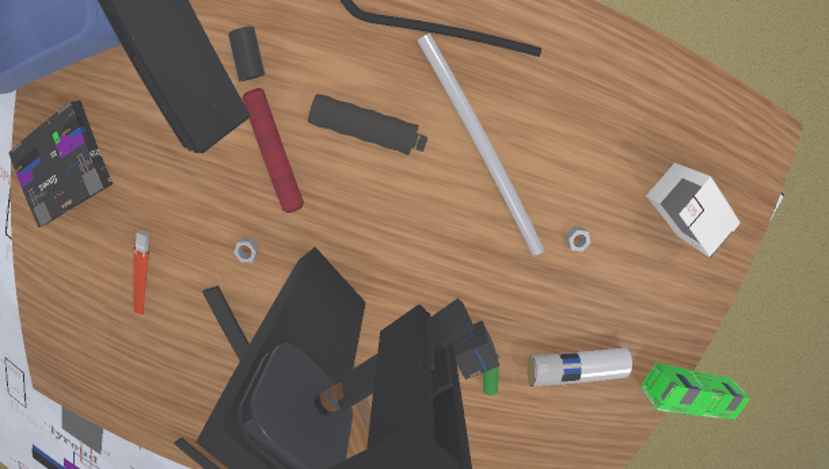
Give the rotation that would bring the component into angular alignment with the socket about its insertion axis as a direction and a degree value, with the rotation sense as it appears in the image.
clockwise 22 deg

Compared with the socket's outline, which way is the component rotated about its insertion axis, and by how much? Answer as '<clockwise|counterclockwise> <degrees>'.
counterclockwise 22

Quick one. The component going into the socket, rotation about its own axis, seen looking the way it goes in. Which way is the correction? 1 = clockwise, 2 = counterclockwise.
1
